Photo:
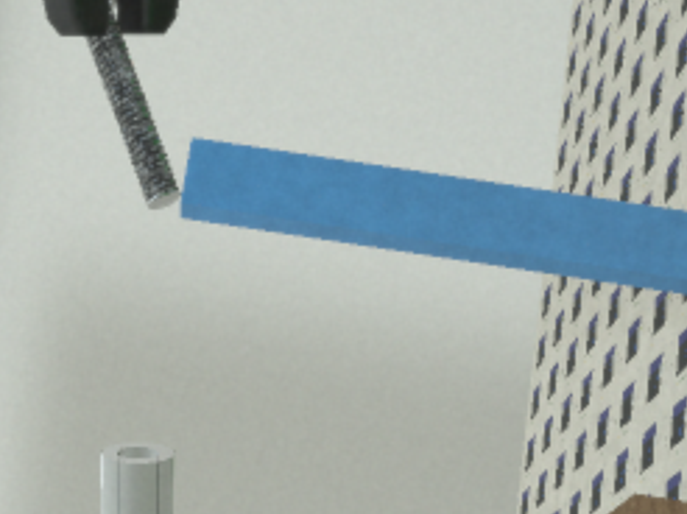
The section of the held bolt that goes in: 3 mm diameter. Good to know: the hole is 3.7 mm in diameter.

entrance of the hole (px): [137, 452]
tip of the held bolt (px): [164, 201]
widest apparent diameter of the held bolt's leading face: 37 px
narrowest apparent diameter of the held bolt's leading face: 13 px
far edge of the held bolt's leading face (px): [167, 207]
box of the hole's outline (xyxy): [117, 446, 158, 458]
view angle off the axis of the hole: 73°
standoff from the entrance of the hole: 22 mm
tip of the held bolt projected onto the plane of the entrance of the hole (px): [161, 461]
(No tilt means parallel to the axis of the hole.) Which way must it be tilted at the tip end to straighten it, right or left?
left
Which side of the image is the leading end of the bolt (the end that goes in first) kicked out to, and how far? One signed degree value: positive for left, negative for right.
-20°
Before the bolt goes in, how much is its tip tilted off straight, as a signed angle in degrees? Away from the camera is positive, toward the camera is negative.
-28°
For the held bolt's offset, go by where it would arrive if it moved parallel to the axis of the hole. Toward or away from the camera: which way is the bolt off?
Toward the camera
